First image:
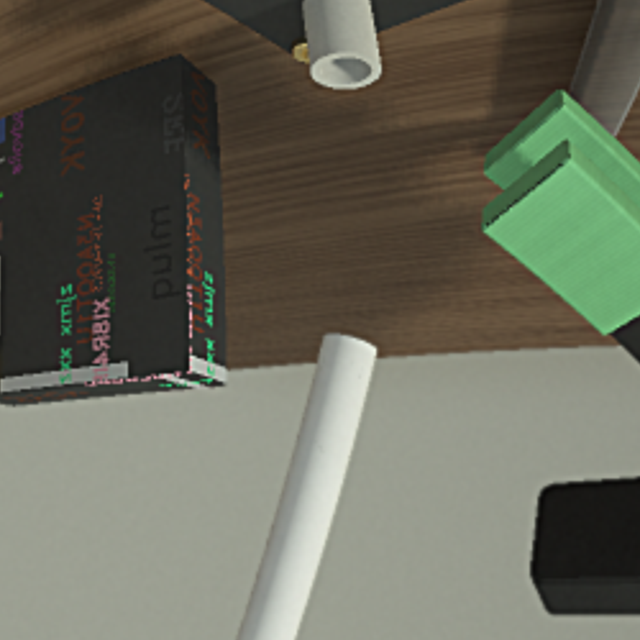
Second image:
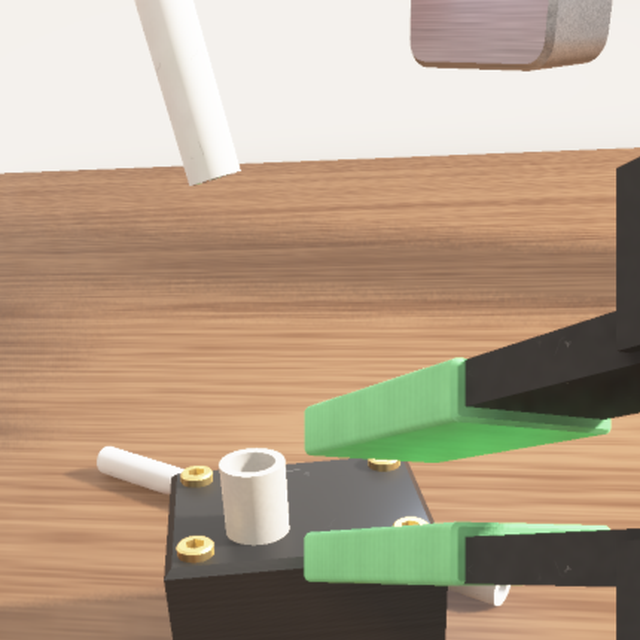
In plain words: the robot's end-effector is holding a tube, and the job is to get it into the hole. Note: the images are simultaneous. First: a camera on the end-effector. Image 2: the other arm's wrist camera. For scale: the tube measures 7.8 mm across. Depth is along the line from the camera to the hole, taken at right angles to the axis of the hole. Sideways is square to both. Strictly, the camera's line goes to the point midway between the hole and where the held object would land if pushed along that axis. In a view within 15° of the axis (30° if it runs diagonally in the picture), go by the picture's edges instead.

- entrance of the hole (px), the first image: (346, 71)
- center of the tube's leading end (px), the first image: (350, 344)
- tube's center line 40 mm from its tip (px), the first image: (271, 619)
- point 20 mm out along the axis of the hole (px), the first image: (359, 183)
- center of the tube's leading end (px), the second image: (215, 178)
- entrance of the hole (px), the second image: (251, 462)
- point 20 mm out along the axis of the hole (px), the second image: (242, 348)
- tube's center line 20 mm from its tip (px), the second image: (172, 29)
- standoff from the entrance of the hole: 0.0450 m
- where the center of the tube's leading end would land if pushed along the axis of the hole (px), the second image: (240, 456)
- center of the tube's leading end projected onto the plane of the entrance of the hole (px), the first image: (327, 68)
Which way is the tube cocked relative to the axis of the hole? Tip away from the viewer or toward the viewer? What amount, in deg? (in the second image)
toward, 11°
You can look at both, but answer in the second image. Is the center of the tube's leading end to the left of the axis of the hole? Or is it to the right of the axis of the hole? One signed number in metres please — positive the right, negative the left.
-0.0019
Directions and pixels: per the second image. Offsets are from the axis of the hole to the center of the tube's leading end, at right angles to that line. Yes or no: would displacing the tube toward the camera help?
Yes
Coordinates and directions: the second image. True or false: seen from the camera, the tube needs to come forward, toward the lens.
True
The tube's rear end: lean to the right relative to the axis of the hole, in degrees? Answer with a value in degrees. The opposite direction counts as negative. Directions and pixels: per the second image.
-12
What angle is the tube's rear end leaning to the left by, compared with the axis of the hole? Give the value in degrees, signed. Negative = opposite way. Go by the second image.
+12
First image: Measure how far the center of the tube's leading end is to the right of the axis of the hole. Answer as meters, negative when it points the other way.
-0.0029
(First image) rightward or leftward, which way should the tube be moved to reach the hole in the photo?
rightward
